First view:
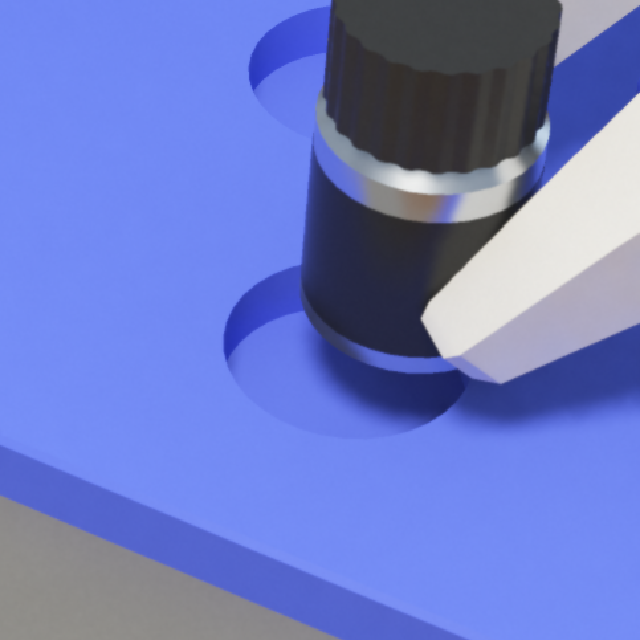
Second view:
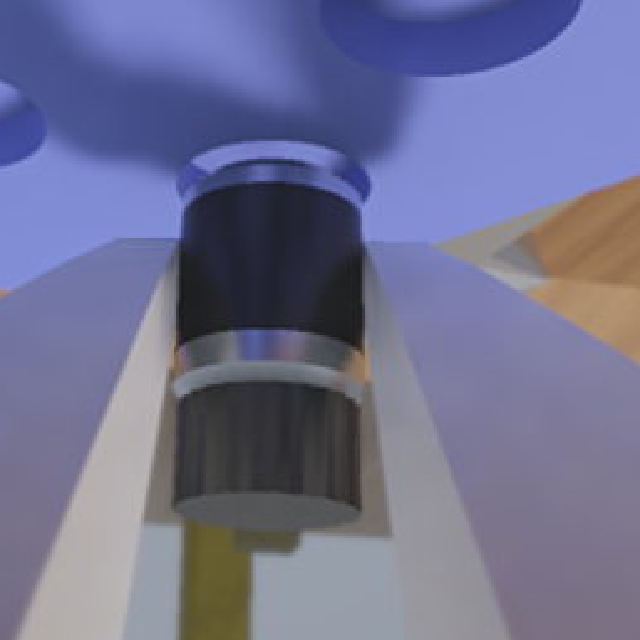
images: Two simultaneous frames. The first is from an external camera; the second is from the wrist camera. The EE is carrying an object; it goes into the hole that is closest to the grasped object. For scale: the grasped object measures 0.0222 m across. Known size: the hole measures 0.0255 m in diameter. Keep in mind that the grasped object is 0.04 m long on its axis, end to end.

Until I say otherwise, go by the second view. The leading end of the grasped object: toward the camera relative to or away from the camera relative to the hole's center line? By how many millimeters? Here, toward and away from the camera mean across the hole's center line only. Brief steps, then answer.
The second view: leading end at [271, 192], hole at [273, 189]
The first view: leading end at [408, 308], hole at [348, 346]
Let g be the gap along the axis, d the offset away from the second view's camera, and s the offset to the right in the second view
s ≈ -0.2 mm
In the second view it looks 0.4 mm out along the axis: 0.89 g + 0.45 d = 0.4
In the first view it looks 5.6 mm across the axis (right is positive): -0.9 d + 0.43 s = 5.6
Solving: g = 3.6 mm, d = -6.3 mm
Final answer: Toward, 6.3 mm
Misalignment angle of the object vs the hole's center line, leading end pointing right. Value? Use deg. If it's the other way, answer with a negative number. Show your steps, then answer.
Leading end at [271, 192]
30 mm back along its center line: [267, 426]
If it were straight, that would be at [267, 426]
The difference has a component of 0.0 px left
At about 8.77 px/mm, that's 0.0 / 8.77 = 0.0 mm
Its rear end leans asin(0.0 / 30) = 0° that way
Final answer: 0
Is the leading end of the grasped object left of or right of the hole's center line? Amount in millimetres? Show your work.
Leading end at [271, 192], hole at [273, 189]
Gap along the axis ≈ 3.6 mm
Pushed straight in, it lands at [272, 166]
Its miss has a component of 1.2 px left
Scale that way ≈ 7.82 px/mm
Offset = 1.2 / 7.82 = 0.2 mm
Final answer: Left, 0.2 mm
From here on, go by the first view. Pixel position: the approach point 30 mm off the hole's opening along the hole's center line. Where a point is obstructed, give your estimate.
[371, 124]
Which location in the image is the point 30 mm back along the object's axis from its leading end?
[436, 82]
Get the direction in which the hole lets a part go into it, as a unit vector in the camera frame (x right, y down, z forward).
[0.02, 0.73, 0.68]
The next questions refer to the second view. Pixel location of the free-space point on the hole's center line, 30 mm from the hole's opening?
[269, 411]
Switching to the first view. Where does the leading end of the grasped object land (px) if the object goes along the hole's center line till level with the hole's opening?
[404, 333]
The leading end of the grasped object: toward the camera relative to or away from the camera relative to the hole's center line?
Away
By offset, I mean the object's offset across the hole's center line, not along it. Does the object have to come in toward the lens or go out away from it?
in
